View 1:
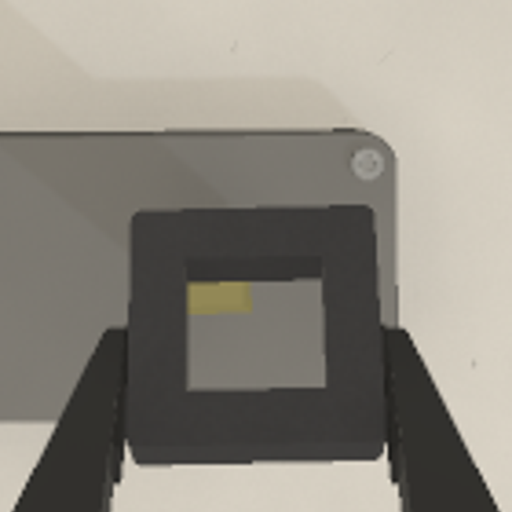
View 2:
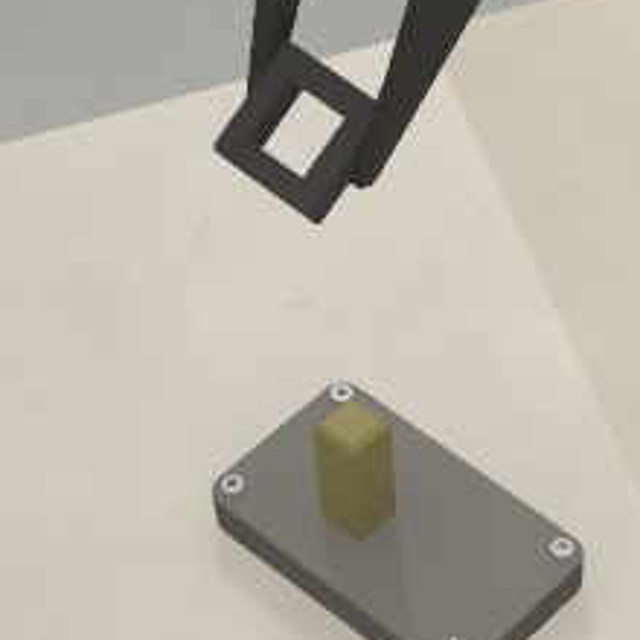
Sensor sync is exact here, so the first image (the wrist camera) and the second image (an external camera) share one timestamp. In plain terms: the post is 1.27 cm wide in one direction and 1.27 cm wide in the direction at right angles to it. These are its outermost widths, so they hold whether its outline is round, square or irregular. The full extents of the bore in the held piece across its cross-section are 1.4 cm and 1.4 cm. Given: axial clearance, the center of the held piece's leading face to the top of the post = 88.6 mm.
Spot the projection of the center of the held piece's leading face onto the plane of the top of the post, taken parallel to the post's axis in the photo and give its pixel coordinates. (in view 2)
(336, 434)
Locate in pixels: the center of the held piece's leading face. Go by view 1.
(255, 344)
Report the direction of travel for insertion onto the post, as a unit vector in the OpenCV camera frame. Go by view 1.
[-0.08, -0.02, 1.00]
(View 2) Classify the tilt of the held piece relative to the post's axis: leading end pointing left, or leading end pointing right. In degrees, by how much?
Right, 18.9°
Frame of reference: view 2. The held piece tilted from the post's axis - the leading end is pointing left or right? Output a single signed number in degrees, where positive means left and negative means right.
-18.9
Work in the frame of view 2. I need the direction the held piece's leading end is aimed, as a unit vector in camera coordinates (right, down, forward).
[0.29, 0.09, 0.95]
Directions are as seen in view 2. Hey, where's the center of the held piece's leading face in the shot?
(309, 138)
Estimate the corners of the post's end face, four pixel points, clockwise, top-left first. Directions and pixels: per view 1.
(177, 242), (242, 241), (243, 305), (178, 306)
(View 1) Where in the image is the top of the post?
(210, 273)
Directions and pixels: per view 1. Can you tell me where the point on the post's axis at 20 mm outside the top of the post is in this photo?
(217, 293)
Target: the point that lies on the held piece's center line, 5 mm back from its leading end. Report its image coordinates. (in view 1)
(254, 326)
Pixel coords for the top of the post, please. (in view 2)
(351, 422)
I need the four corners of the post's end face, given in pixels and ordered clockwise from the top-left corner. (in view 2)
(320, 423), (350, 398), (382, 420), (352, 446)
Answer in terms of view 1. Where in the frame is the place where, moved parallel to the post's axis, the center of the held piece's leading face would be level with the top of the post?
(210, 242)
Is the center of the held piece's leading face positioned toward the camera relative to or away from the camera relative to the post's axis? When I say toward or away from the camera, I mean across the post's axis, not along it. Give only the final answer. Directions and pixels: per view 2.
Toward
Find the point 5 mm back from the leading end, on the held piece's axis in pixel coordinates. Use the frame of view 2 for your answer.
(299, 130)
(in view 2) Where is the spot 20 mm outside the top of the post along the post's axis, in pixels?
(346, 363)
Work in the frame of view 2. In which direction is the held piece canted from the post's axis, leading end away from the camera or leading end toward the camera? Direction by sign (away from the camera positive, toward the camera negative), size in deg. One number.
26.1
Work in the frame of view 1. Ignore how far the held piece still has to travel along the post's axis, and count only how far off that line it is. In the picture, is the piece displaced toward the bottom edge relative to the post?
No
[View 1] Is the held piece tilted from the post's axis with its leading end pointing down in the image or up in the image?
Down
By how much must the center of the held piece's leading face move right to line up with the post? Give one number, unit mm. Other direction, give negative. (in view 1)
0
